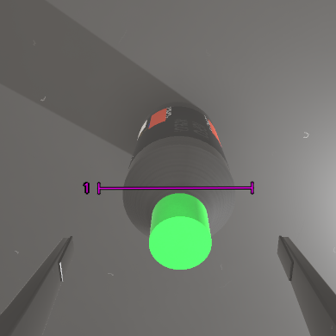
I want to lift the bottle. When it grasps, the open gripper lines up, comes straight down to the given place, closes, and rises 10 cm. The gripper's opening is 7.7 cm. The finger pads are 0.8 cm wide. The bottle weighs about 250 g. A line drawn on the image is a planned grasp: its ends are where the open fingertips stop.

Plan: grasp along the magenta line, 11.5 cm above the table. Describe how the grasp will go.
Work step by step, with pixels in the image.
Open fingertips: (98, 188) and (252, 187)
Way in: clear.
The fingers overlap it by 2.6 cm from their tips.
They meet a corner or a slope.
That's too steep for friction to hold.
Answer: It slips out of the fingers as they lift.
